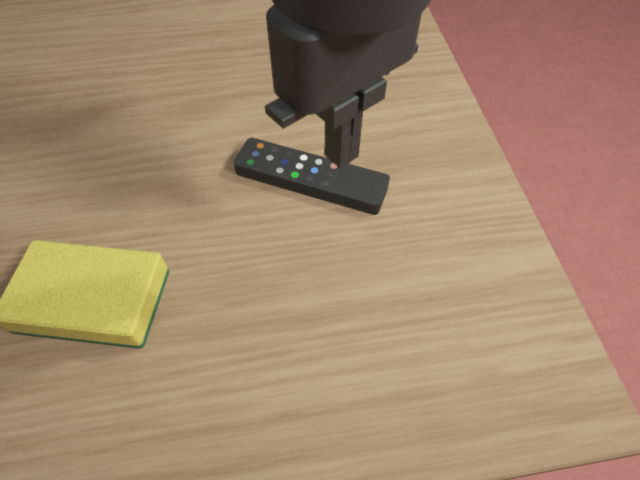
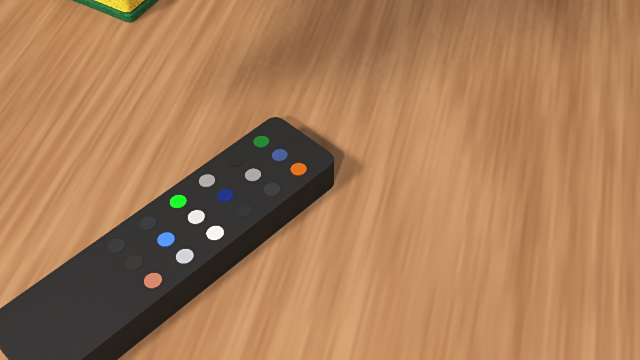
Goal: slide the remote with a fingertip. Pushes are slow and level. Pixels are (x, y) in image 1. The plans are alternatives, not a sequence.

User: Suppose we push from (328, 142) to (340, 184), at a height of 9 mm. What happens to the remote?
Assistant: It slides, and turns clockwise by about 20° (seen from above).

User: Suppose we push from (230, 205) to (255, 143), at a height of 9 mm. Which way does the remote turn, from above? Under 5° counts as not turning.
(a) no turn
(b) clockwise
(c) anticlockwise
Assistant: b

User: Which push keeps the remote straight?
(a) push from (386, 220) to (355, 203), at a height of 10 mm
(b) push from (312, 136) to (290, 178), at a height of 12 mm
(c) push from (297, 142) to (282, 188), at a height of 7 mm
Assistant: (a)
